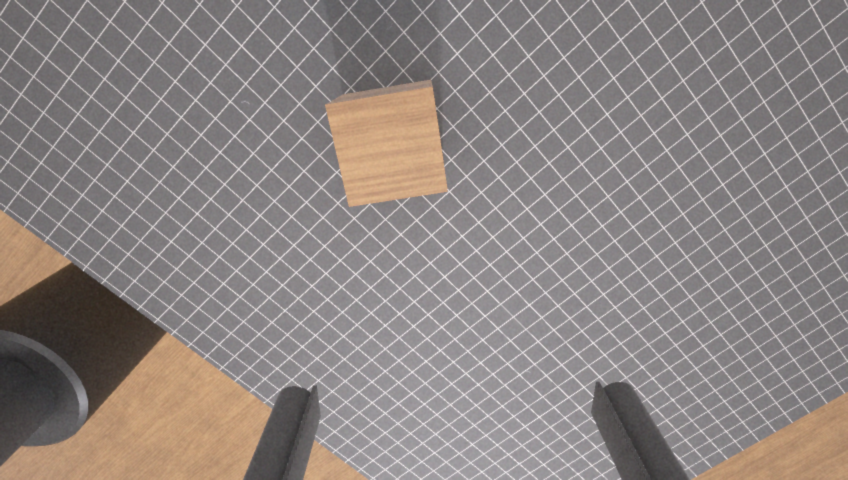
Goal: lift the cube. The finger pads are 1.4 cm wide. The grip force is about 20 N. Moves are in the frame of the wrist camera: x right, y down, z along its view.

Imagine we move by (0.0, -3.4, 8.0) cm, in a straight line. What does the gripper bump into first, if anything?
Nothing

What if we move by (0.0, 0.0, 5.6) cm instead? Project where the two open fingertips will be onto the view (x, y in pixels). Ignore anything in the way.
(345, 360) and (550, 357)

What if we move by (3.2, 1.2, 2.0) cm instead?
(408, 414) and (653, 411)

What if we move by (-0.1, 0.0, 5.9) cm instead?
(344, 358) and (547, 355)

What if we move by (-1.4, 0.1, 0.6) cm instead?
(285, 396) and (549, 393)
